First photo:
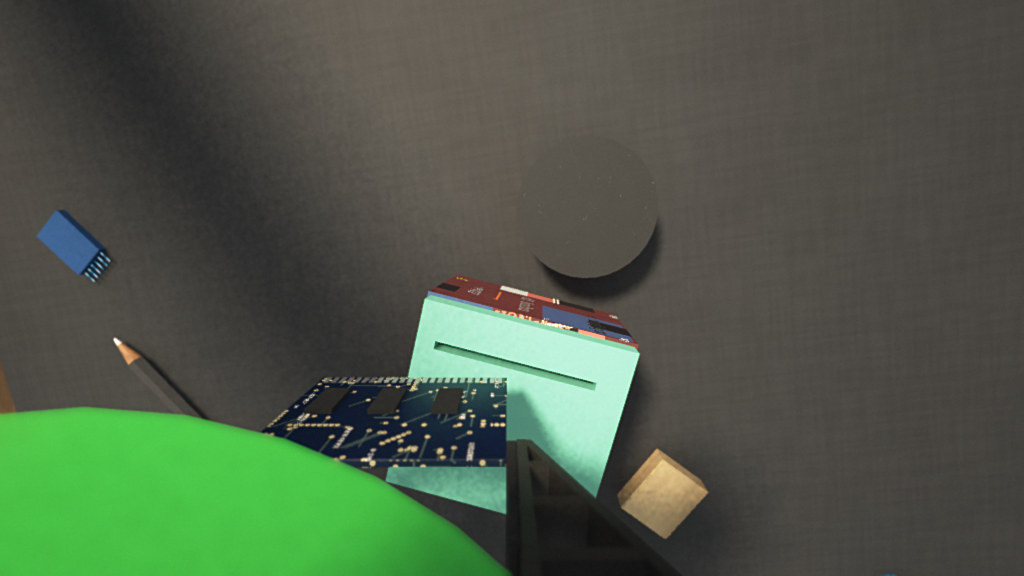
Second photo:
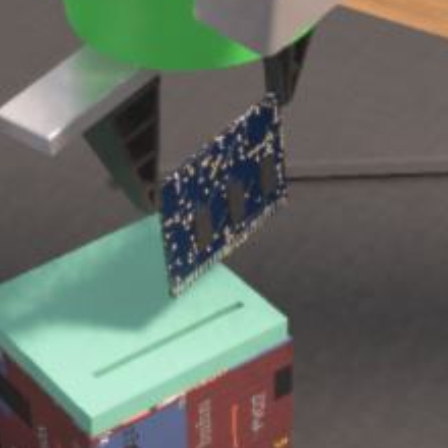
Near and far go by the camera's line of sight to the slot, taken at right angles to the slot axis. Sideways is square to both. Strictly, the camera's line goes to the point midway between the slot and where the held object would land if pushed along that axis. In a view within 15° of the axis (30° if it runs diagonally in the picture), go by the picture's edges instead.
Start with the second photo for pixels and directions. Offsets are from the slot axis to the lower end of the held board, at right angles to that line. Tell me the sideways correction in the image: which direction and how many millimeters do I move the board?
Left, 18 mm
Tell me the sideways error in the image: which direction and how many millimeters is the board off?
Right, 18 mm
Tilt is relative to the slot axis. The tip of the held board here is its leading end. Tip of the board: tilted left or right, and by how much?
Right by 4°
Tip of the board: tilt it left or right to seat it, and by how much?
Left by 4°
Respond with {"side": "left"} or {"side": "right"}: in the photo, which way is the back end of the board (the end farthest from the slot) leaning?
{"side": "left"}
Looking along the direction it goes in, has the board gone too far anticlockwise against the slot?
Yes
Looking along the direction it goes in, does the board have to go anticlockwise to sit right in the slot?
No
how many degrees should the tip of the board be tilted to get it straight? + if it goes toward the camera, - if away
+3°
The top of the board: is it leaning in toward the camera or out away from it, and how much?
In toward the camera, 3 degrees
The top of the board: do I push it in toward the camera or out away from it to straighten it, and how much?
Out away from the camera, 3 degrees
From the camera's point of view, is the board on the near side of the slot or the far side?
The far side.
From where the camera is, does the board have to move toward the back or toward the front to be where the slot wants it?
front
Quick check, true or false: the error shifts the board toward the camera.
False
